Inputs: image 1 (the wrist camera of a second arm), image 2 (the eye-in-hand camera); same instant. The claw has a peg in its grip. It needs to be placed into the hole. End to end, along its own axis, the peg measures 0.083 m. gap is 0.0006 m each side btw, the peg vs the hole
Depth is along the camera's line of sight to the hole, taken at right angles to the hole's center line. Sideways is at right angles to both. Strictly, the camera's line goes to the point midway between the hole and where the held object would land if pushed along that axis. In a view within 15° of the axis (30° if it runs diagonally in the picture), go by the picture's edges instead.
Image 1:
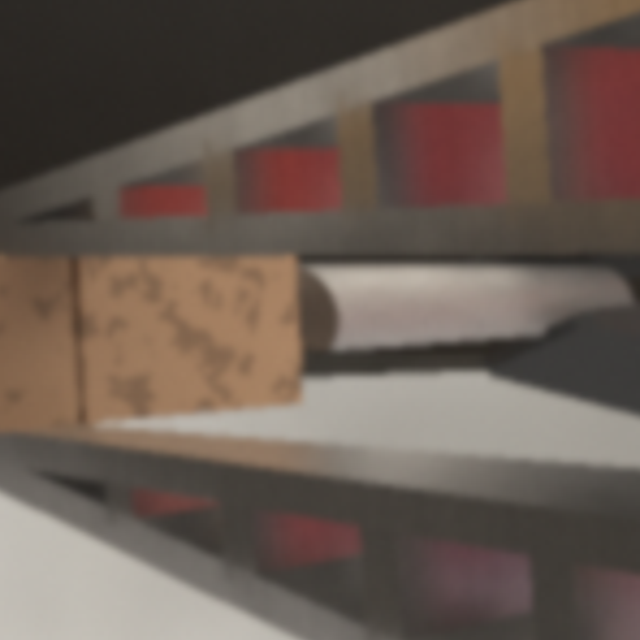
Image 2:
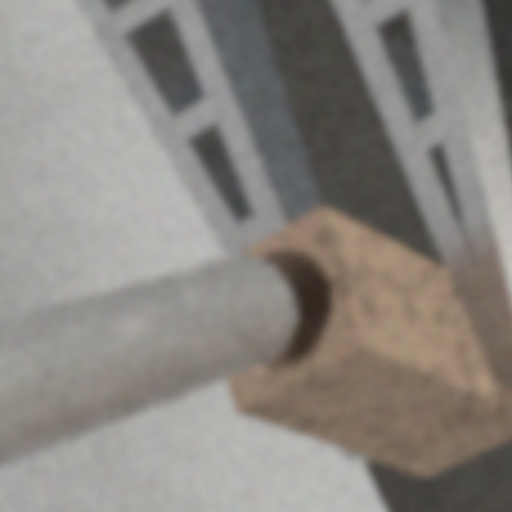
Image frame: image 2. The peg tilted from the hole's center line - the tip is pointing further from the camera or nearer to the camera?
further

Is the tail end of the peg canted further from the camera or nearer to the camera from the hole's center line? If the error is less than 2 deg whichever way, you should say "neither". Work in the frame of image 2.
nearer

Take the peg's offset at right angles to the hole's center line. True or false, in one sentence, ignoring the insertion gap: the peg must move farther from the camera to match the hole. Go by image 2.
True, it must move farther from the camera.

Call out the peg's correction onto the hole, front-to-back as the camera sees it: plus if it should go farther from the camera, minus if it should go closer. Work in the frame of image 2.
+1.3 mm

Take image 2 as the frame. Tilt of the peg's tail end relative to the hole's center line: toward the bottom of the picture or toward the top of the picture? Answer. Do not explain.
down

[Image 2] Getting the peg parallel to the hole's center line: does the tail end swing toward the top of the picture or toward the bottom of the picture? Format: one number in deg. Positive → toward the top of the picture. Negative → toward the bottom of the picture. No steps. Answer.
18

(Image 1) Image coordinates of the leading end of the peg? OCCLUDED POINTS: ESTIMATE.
(292, 318)

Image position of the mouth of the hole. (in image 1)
(251, 322)

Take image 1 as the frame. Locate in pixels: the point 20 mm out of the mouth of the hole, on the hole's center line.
(410, 311)

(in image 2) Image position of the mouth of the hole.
(278, 309)

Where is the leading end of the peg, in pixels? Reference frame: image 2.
(244, 311)

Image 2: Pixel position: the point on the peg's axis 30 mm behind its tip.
(68, 370)

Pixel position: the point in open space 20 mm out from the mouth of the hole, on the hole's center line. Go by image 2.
(149, 254)

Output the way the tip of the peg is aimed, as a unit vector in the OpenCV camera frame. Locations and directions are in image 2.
[0.45, -0.22, 0.87]

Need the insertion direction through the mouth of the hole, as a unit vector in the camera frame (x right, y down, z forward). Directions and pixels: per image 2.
[0.56, 0.18, 0.81]

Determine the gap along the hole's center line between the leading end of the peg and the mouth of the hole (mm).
6.4 mm

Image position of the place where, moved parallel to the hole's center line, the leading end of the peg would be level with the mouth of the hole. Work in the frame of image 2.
(283, 327)

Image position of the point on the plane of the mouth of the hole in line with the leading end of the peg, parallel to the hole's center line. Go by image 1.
(239, 321)

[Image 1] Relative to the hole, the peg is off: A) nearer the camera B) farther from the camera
B
